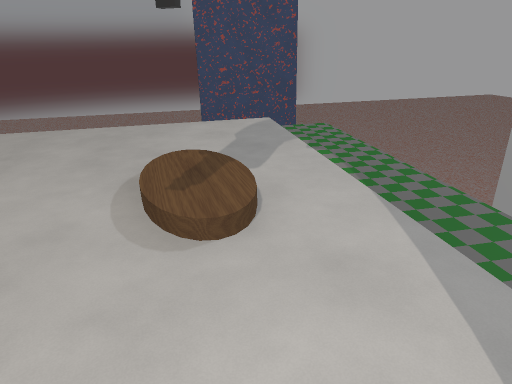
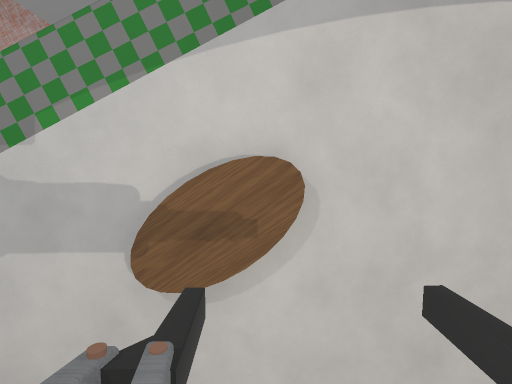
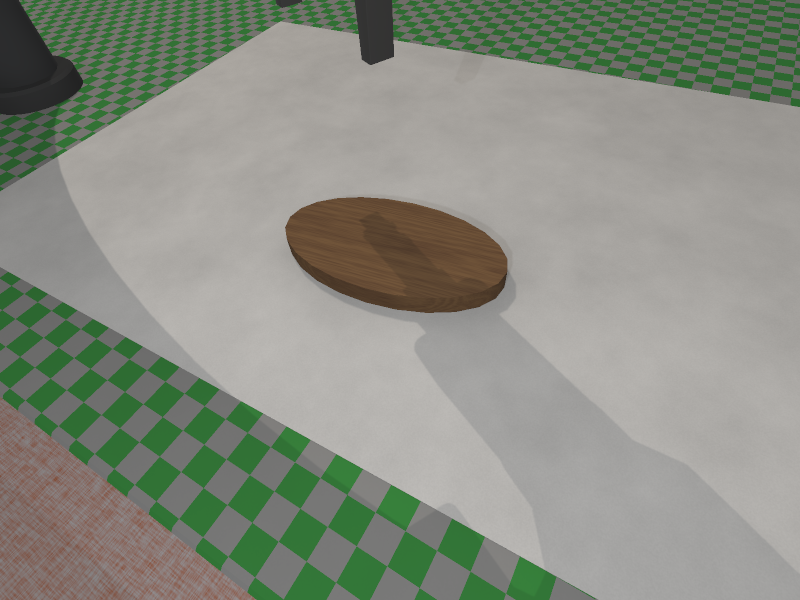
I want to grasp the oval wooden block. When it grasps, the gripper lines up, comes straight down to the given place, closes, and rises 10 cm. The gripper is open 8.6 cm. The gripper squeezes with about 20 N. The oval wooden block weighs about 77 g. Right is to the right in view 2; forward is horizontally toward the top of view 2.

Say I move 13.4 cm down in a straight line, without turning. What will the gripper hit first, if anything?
The oval wooden block
